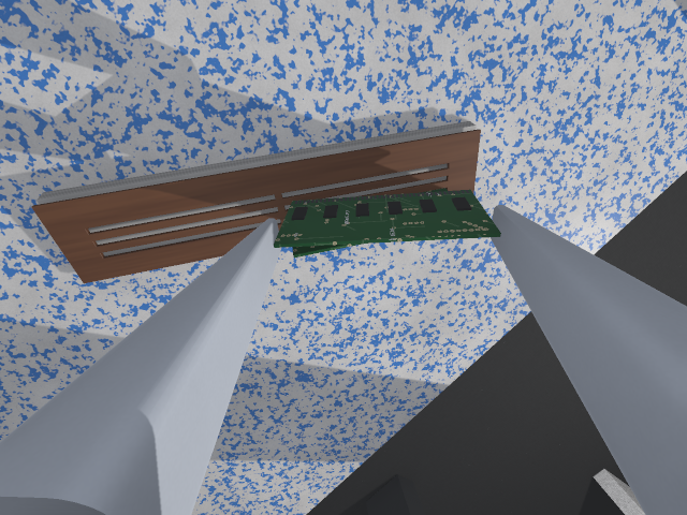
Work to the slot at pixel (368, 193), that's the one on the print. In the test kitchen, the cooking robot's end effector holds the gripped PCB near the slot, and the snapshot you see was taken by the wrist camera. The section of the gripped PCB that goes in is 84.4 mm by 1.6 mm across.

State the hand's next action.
Swing the gripped PCB's tail end 14.4° right, pivoting on its leading end. Shift the gripped PCB 2.1 mm left and 2.3 mm toward the bottom of the picture. Then guide it straight in.
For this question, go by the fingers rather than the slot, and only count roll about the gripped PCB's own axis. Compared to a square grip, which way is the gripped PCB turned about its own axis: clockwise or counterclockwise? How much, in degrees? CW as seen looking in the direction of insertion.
0.0°
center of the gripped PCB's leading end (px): (379, 196)
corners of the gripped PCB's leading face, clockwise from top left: (296, 200), (466, 189), (465, 192), (296, 203)
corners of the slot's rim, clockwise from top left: (286, 205), (446, 176), (446, 181), (287, 210)
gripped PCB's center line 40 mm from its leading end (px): (383, 241)
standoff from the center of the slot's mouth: 10.6 mm
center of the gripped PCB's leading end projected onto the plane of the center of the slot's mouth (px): (372, 188)
